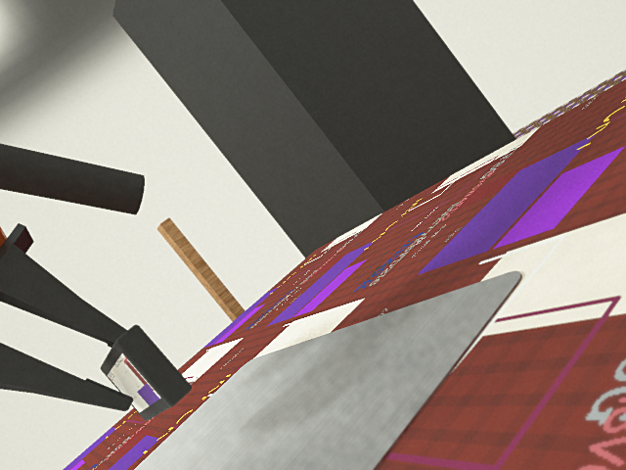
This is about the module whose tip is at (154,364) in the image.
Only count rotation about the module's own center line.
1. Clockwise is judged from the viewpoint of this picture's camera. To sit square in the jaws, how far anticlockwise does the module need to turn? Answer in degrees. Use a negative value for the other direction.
22
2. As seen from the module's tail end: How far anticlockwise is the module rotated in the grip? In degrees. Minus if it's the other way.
22
